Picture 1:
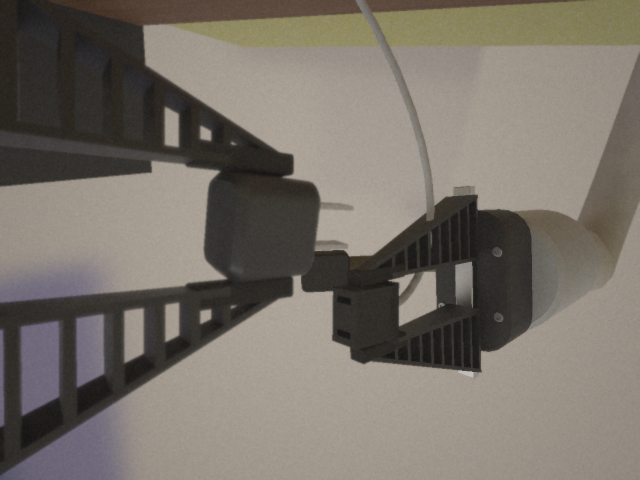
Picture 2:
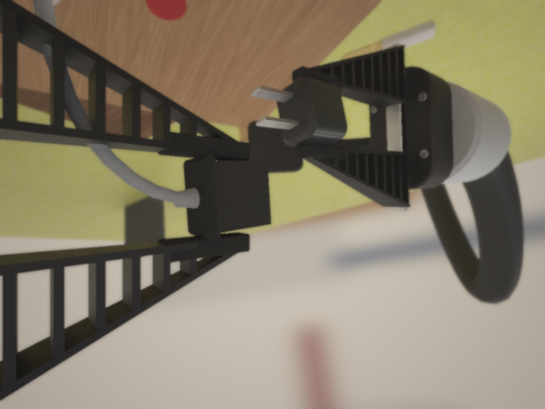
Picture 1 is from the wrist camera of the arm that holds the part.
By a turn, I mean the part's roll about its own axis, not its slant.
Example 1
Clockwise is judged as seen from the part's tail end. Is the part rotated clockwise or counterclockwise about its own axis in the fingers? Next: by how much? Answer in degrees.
Clockwise, 11°
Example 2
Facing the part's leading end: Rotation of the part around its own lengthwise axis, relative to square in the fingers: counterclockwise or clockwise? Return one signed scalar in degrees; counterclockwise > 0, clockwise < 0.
11
